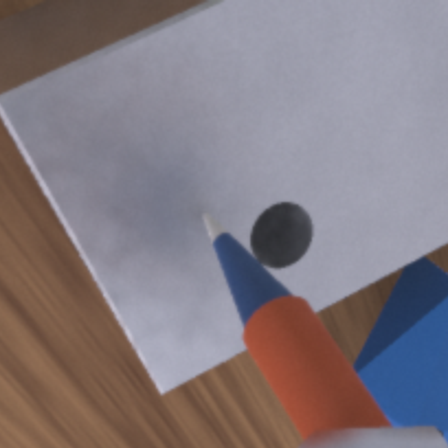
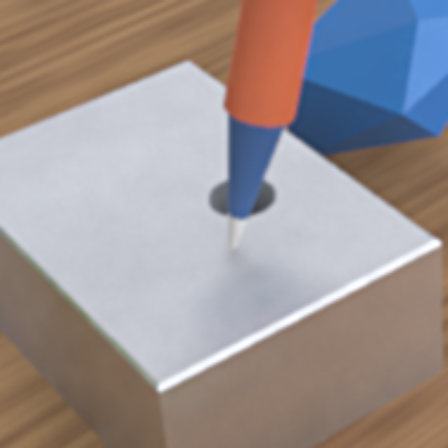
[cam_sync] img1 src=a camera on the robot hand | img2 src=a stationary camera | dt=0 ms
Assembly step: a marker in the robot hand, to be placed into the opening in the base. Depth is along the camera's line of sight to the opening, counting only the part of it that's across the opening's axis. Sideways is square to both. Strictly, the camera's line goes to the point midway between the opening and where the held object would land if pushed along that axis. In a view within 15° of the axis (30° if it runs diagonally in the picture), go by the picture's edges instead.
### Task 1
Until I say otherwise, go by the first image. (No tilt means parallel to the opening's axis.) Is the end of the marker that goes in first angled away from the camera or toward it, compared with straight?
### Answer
toward

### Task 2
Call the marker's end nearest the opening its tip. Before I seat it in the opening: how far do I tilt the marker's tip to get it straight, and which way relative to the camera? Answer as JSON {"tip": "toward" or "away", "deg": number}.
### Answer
{"tip": "away", "deg": 15}

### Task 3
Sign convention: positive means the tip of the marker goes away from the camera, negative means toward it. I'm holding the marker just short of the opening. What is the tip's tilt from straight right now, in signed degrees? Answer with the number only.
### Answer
-15

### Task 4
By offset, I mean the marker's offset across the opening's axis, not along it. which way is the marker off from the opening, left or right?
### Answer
left

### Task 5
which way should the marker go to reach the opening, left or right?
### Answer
right

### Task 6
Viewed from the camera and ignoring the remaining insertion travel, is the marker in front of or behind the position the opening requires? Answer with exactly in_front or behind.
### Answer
in_front
